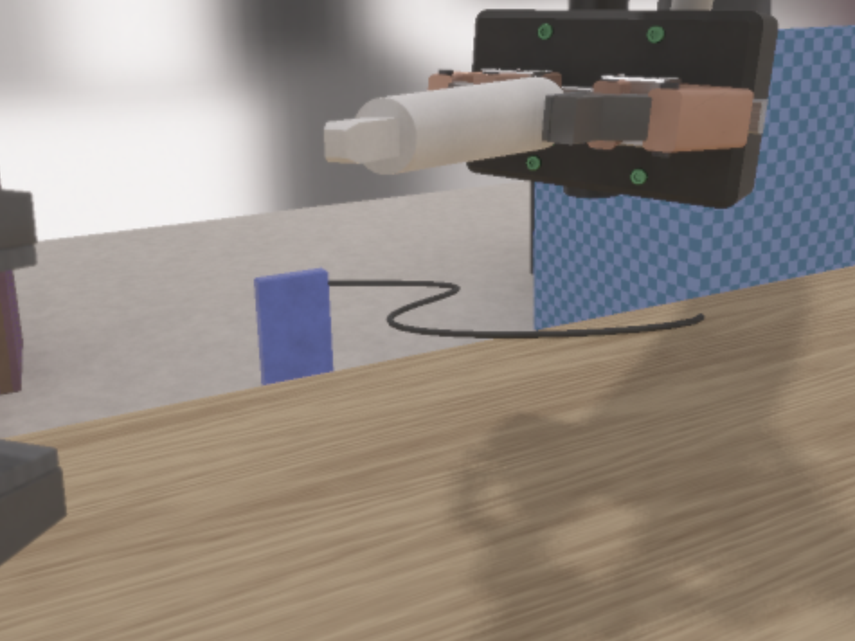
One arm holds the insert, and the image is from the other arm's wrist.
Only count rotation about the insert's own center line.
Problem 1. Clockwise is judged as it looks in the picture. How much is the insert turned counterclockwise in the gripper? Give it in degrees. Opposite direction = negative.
+5

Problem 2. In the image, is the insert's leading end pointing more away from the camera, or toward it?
Toward
